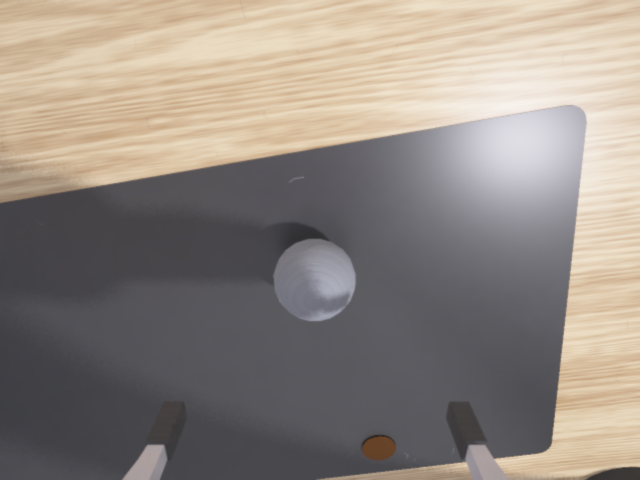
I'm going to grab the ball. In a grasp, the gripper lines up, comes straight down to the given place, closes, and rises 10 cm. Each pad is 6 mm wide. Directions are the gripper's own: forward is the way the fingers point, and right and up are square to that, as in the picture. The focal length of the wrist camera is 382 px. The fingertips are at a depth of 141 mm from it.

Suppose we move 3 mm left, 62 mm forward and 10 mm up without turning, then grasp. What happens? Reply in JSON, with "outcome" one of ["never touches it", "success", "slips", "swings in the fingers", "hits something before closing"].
{"outcome": "slips"}

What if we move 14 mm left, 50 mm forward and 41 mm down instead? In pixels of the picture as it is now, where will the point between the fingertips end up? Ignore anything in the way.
[291, 390]

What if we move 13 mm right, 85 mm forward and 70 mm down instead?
[337, 382]

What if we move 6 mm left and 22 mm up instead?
[300, 363]

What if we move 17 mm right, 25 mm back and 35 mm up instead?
[377, 390]
